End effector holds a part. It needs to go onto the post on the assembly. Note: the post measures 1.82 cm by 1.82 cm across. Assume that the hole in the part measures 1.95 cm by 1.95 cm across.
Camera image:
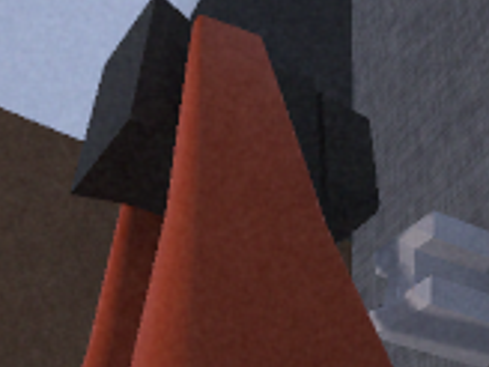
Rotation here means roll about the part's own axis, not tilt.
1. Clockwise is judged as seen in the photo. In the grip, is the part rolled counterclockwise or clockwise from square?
Clockwise
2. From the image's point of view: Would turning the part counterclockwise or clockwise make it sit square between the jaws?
Counterclockwise
